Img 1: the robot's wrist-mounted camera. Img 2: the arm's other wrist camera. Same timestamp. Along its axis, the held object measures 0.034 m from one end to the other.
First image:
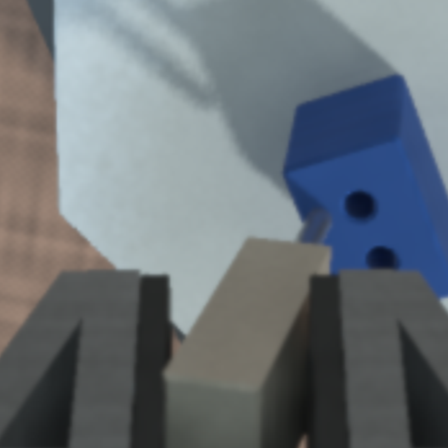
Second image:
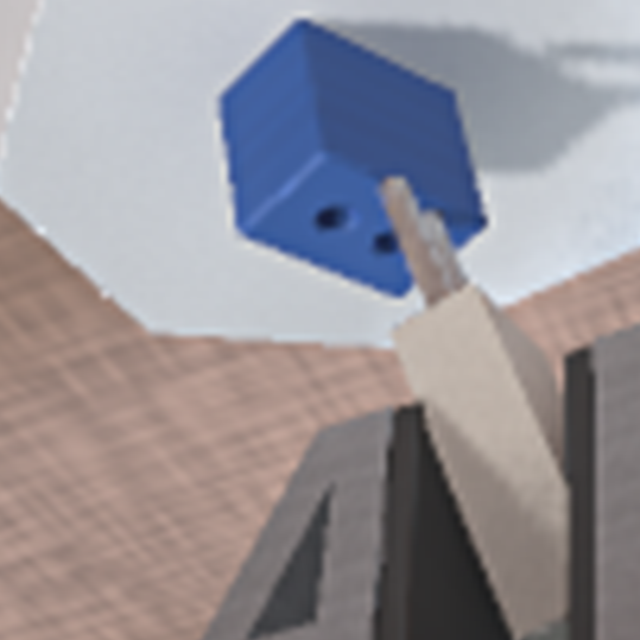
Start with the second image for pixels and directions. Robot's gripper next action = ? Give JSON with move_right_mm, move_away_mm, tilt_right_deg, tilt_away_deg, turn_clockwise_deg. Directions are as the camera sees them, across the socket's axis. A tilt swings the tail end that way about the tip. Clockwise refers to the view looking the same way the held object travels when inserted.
{"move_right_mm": -3.2, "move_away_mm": 2.6, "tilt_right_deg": -9, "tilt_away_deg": -2, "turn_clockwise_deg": -21}
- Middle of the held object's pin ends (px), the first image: (318, 249)
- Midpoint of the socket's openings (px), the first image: (369, 234)
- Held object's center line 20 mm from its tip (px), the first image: (260, 363)
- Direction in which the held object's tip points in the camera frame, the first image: [0.24, -0.33, 0.91]
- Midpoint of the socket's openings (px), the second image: (364, 232)
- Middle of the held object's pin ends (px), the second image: (409, 204)
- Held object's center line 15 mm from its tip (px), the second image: (487, 385)
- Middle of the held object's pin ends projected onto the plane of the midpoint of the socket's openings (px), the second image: (407, 197)
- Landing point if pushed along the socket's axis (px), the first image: (319, 246)
